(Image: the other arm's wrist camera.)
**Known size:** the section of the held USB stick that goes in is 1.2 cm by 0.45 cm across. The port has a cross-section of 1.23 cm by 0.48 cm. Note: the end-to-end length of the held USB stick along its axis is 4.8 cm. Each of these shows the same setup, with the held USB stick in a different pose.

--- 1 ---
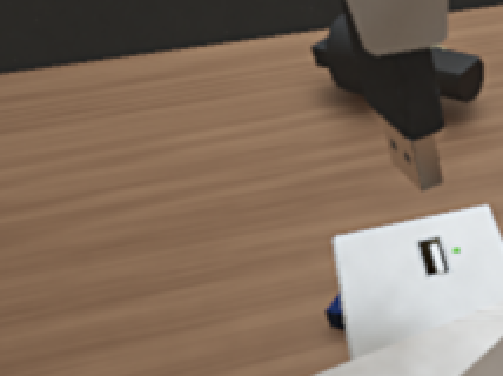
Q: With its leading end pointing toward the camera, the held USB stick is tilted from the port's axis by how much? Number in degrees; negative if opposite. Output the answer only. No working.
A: 0

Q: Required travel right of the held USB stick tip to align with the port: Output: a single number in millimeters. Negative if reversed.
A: 0

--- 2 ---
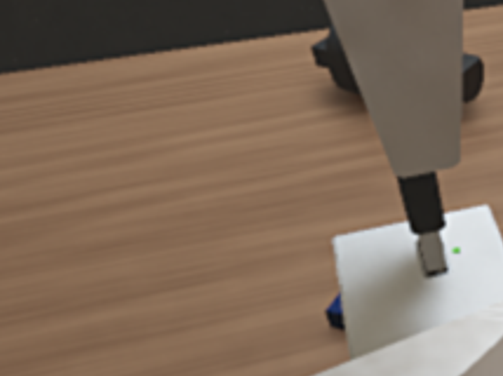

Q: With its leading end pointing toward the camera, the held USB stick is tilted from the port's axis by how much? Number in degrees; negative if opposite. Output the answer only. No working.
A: 0

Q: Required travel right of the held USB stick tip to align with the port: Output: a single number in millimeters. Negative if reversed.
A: 0

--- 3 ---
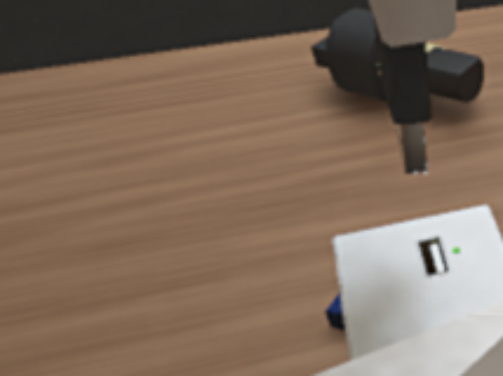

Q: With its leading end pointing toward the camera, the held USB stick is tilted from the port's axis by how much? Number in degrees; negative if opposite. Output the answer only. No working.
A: 2

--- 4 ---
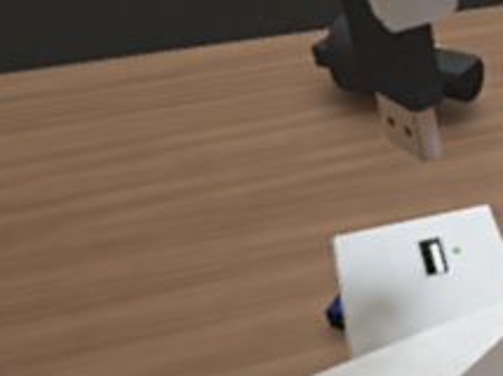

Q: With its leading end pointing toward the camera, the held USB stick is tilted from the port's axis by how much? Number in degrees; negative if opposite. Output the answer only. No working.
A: 0

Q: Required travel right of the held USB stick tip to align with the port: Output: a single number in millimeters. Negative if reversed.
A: -1
